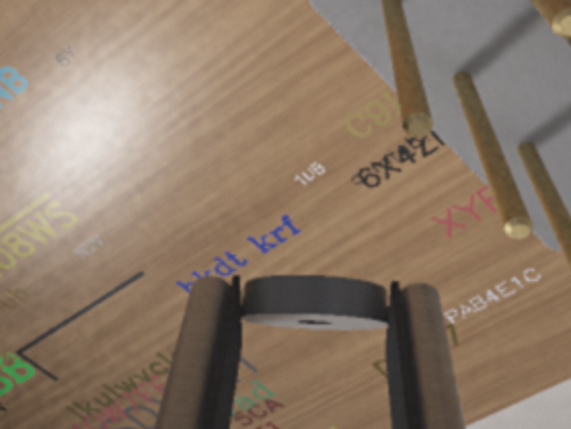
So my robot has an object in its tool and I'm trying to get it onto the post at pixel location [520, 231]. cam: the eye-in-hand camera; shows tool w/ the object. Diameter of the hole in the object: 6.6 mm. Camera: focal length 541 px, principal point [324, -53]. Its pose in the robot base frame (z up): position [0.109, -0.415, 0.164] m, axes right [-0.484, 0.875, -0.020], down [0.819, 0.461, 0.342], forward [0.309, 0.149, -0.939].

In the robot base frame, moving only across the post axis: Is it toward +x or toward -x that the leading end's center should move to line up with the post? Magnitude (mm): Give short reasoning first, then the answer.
Move to the right ≈ 42.5 mm, along [-0.64, 0.77, 0.00]
Move further from the camera ≈ 10.4 mm, along [0.77, 0.64, 0.00]
x: 42.5 × -0.64 + 10.4 × 0.77 = -19.2 mm
Answer: -x, 19.2 mm

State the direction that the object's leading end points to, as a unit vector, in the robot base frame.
[-0.45, -0.23, -0.86]

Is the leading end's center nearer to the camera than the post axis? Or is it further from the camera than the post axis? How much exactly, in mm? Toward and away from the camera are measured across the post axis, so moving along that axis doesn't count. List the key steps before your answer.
Leading end at [315, 286], post at [520, 231]
Gap along the axis ≈ 15.3 mm
Pushed straight on, it lands at [318, 220]
Its miss has a component of 36.7 px nearer to the camera
Scale that way ≈ 3.53 px/mm
Offset = 36.7 / 3.53 = 10.4 mm
Answer: nearer, 10.4 mm

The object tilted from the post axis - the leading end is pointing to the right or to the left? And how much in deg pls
right, 7°

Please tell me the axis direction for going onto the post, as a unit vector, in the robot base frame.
[0.00, 0.00, -1.00]

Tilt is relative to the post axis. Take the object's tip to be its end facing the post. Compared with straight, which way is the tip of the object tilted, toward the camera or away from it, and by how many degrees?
Toward the camera, 30°

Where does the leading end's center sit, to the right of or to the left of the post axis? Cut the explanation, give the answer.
left

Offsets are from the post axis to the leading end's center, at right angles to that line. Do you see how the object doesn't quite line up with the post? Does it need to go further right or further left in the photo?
It needs to go further right.

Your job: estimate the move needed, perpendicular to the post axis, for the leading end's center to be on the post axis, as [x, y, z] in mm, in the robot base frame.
[-19.3, 39.3, 0.0]
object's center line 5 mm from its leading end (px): [314, 318]
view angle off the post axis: 50°
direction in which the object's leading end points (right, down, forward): [0.04, -0.77, 0.64]
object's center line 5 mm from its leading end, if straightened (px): [314, 312]
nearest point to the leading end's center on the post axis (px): [546, 299]
